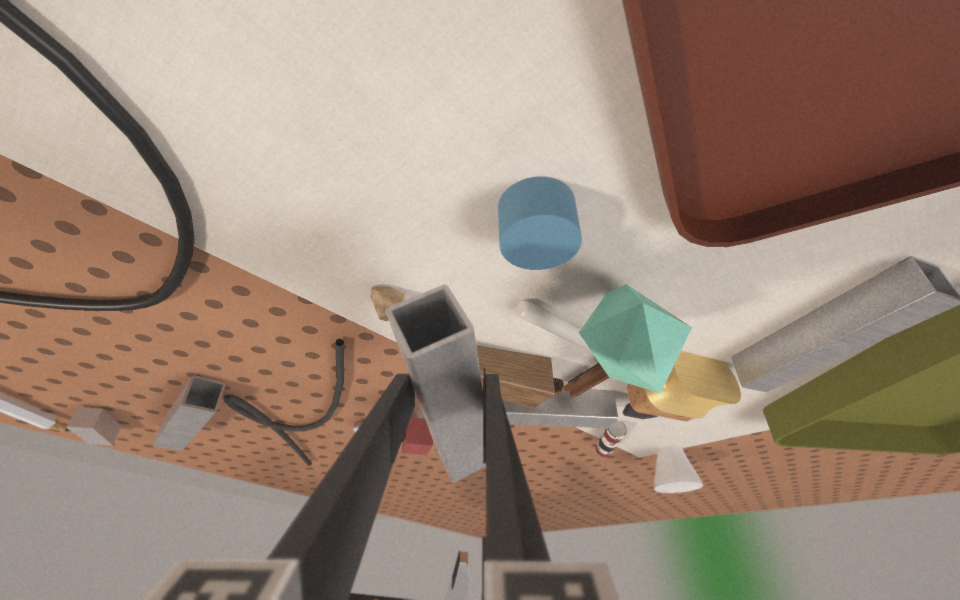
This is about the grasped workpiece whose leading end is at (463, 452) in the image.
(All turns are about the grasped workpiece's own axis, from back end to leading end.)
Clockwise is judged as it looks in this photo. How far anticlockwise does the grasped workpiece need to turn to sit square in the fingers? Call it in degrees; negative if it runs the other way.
-27
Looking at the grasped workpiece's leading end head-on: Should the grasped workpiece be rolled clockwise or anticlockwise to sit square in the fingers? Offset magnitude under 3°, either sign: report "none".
anticlockwise
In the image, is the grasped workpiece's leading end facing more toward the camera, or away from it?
away
